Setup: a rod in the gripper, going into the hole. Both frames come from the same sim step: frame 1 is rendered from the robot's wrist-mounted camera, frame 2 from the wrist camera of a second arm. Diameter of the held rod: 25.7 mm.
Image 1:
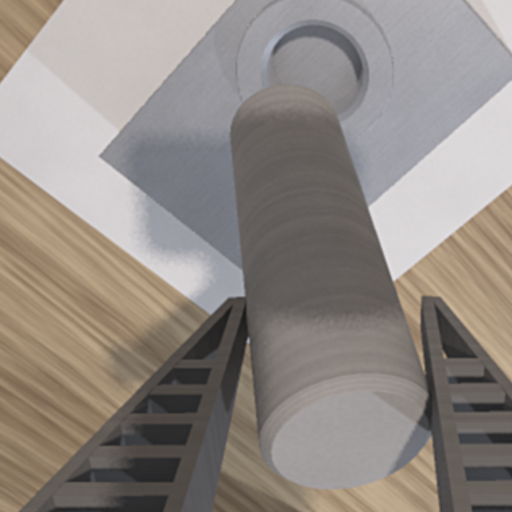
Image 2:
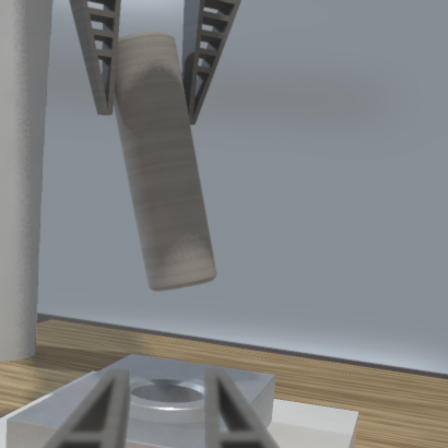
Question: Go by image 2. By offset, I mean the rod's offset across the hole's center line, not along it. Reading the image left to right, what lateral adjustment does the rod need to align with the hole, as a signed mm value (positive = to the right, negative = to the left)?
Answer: -3 mm
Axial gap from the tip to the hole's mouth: 39 mm
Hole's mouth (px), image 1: (314, 76)
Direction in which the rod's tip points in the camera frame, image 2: [0.18, 0.98, 0.13]
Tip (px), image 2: (183, 285)
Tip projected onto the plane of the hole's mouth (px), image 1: (298, 83)
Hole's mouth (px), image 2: (167, 390)
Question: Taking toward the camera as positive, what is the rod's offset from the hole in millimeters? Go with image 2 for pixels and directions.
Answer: -4 mm
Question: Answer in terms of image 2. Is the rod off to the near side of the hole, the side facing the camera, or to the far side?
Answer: far
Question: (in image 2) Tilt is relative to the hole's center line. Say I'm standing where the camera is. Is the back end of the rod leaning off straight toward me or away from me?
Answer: Away
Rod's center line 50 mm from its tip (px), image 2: (158, 149)
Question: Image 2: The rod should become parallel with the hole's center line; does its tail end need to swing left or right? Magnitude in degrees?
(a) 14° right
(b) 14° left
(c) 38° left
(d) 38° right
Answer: a
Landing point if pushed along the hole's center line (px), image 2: (176, 387)
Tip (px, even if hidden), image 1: (285, 131)
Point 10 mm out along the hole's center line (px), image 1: (312, 86)
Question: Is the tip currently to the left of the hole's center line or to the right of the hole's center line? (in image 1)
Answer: Left
